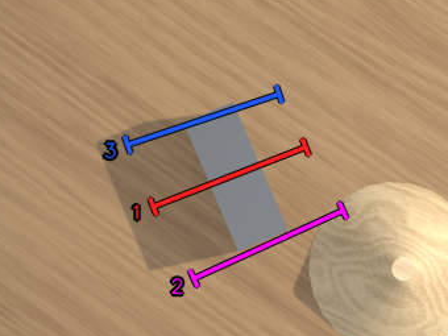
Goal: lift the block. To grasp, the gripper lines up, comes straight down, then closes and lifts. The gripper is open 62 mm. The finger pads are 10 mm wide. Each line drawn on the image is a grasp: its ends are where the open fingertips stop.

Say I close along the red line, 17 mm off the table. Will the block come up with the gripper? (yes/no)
yes
